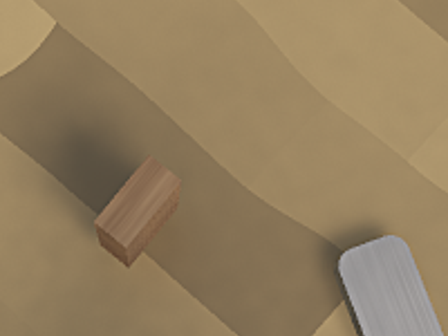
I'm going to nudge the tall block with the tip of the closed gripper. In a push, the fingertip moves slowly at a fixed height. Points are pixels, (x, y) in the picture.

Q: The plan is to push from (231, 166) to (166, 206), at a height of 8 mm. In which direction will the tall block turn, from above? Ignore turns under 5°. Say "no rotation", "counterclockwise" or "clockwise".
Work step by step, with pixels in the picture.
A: In the picture, it goes mostly left.
The center of mass is at (138, 214). Projected to the push's height, it's at (138, 224).
The push's line passes through the center of mass.
Pushing left, through the center of mass, slides it with almost no turn.
Answer: no rotation
